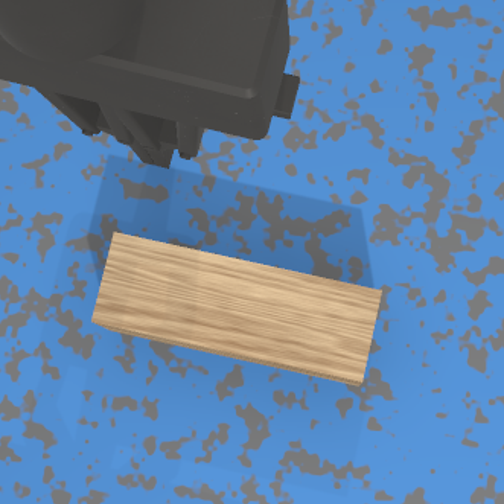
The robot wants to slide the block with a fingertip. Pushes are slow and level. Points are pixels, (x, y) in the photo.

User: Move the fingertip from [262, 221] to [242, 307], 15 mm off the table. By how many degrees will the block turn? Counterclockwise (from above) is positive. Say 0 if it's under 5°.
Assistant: 0
